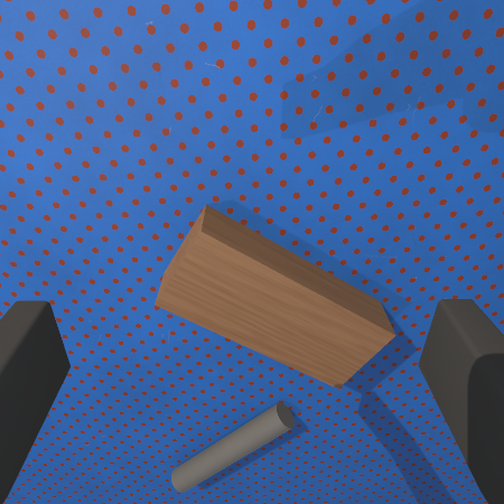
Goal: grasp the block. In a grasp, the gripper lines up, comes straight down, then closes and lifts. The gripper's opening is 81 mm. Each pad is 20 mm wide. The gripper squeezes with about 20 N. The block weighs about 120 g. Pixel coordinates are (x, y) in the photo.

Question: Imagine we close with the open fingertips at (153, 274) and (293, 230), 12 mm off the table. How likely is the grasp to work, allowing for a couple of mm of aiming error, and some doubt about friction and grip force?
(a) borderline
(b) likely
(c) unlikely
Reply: a
